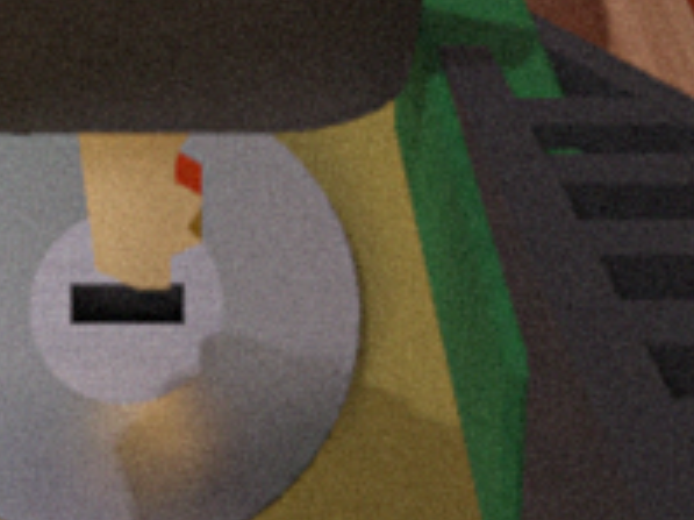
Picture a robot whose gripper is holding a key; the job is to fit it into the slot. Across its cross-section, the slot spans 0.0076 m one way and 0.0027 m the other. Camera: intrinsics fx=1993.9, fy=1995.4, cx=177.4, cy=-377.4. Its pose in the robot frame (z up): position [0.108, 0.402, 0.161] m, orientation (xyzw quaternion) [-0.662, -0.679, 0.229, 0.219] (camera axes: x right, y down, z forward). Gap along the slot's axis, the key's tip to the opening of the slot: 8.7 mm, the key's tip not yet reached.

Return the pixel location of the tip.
(153, 271)
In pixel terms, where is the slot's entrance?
(127, 304)
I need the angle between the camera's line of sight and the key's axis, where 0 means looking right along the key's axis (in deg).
20 degrees
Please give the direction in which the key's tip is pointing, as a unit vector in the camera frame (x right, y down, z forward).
[0.01, 0.61, 0.79]
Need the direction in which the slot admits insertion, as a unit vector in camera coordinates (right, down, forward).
[0.01, 0.60, 0.80]
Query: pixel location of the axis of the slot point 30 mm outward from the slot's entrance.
(112, 121)
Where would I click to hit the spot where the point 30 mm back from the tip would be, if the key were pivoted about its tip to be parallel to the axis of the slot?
(143, 67)
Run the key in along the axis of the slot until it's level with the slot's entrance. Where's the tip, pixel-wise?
(155, 317)
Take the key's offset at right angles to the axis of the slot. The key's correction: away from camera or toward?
Away from the camera.
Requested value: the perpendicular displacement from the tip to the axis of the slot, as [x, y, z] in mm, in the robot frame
[-0.8, -1.9, 0.0]
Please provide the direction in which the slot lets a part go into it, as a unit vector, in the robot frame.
[0.00, 0.00, -1.00]
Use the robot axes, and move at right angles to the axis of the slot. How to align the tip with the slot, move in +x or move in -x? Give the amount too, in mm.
-x, 0.8 mm
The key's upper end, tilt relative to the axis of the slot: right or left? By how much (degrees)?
0 degrees
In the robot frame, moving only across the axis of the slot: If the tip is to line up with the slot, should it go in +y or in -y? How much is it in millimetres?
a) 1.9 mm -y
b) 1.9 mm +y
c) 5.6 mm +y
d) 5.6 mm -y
a
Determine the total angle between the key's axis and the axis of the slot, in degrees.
1 degree
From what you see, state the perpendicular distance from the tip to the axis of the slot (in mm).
2.0 mm
